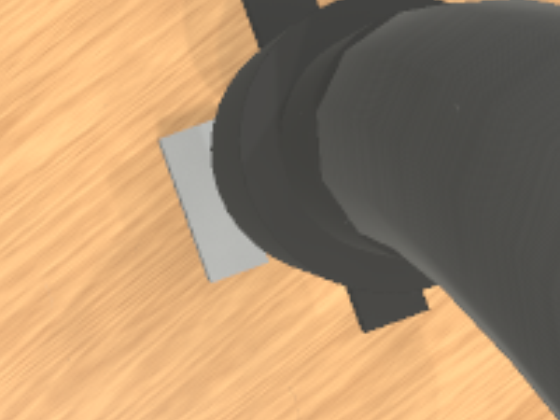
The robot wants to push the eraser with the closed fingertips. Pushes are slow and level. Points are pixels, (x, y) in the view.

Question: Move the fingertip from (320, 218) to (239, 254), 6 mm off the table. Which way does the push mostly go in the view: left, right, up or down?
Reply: left

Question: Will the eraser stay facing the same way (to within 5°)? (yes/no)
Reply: no
